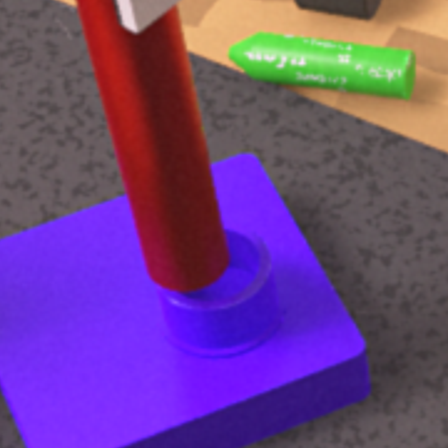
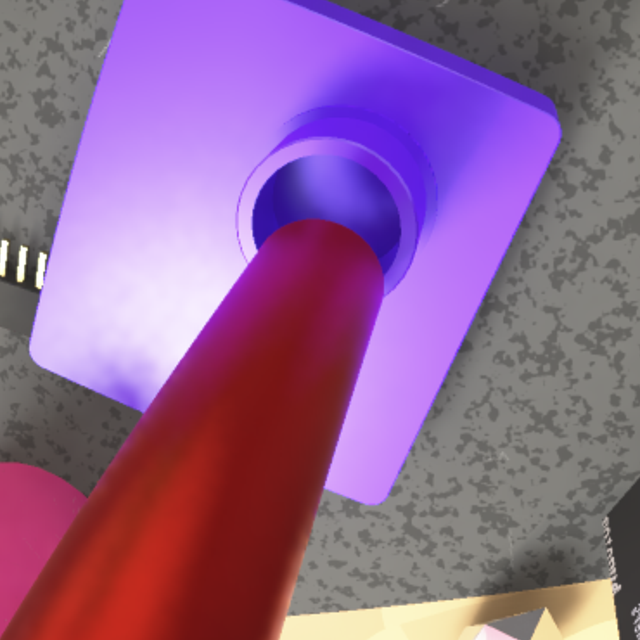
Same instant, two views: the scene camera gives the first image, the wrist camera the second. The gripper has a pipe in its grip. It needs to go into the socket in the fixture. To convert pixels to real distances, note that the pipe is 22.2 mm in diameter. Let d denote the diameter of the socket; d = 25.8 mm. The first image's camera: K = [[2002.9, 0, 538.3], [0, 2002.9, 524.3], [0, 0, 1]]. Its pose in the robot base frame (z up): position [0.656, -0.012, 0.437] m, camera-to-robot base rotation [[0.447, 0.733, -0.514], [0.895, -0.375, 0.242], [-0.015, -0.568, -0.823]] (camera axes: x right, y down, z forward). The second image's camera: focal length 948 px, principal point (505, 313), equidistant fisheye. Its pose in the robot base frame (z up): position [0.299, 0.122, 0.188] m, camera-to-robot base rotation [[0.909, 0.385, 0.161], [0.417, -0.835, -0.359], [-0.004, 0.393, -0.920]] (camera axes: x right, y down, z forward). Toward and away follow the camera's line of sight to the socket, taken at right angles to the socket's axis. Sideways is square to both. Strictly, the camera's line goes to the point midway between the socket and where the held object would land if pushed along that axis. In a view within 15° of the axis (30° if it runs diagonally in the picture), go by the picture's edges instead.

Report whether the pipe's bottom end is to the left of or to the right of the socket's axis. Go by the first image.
Left
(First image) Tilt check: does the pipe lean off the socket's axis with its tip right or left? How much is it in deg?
0°
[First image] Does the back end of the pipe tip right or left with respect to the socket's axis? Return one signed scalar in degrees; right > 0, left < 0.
0
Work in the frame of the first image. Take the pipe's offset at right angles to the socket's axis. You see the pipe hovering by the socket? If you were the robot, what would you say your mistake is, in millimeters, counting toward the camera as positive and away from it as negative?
+3.8 mm
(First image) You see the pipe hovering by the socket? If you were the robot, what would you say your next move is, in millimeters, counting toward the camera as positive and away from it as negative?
-3.8 mm
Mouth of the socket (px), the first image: (211, 264)
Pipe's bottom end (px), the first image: (187, 260)
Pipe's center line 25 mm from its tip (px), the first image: (171, 193)
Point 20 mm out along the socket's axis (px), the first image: (200, 211)
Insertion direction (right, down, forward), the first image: [0.02, 0.57, 0.82]
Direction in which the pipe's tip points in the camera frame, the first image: [0.02, 0.57, 0.82]
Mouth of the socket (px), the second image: (325, 228)
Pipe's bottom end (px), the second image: (317, 283)
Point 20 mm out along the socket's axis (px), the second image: (301, 270)
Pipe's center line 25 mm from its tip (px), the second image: (284, 348)
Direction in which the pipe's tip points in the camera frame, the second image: [0.00, -0.39, 0.92]
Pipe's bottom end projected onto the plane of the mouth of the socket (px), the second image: (325, 268)
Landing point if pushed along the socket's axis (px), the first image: (192, 279)
